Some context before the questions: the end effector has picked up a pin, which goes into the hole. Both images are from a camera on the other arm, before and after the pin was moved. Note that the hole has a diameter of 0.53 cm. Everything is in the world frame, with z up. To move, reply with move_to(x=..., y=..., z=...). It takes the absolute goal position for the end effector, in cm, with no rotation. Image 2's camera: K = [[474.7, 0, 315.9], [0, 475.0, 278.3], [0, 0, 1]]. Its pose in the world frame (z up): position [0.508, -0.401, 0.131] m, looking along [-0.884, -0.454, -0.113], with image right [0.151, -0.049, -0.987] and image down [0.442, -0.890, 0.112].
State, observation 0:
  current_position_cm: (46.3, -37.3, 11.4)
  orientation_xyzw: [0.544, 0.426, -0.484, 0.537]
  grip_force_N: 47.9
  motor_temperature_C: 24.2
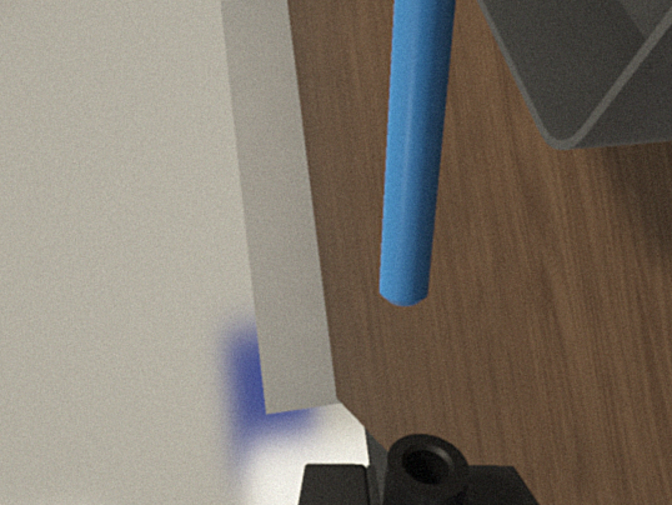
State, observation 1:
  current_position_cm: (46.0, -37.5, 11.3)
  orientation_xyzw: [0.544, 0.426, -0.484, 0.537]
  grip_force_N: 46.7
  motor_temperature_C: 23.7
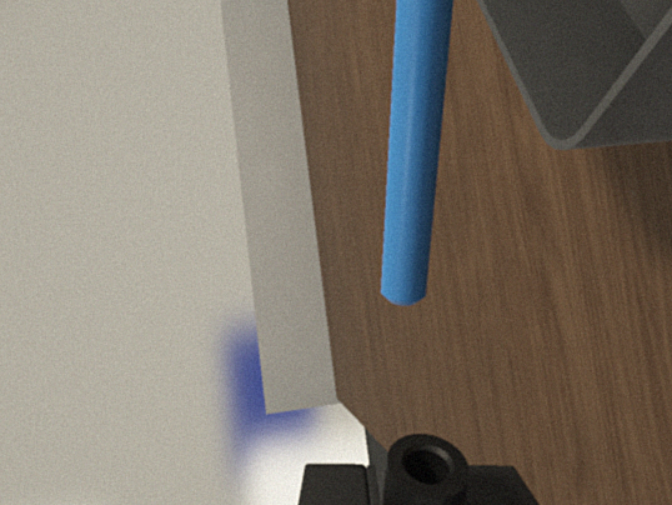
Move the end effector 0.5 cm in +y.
move_to(x=46.0, y=-37.0, z=11.3)
